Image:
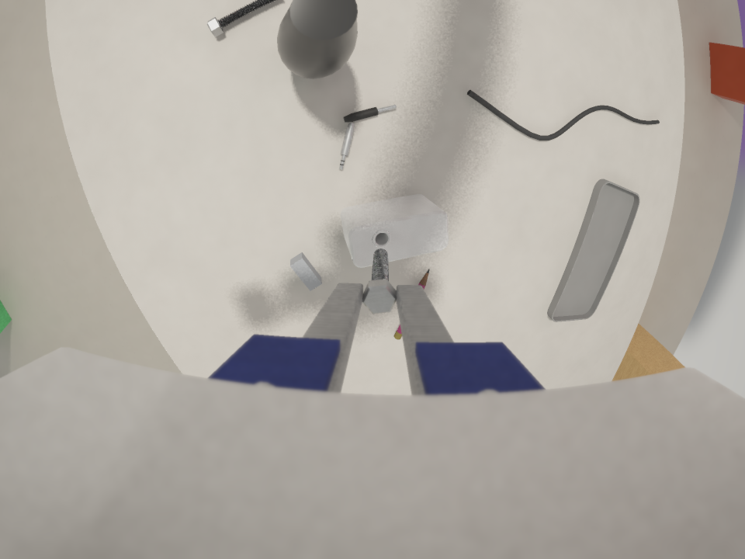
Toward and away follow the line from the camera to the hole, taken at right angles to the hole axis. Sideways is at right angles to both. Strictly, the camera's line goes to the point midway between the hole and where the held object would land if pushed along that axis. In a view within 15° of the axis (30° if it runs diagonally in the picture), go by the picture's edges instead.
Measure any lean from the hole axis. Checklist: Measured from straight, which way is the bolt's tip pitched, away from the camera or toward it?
The tip is pitched 12° away from the camera.
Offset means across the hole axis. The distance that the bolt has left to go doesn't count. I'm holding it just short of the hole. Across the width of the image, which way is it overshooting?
To the left.
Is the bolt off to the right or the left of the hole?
It's off to the left.
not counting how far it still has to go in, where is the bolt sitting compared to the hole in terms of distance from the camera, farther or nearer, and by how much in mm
nearer, 12.0 mm
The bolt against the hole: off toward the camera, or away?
toward the camera
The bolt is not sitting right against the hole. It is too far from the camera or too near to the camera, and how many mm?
Too near to the camera, by 12.0 mm.
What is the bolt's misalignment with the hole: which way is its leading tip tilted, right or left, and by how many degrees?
Right, 10 degrees
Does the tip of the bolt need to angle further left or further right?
Further left
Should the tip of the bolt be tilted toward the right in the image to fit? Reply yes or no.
no
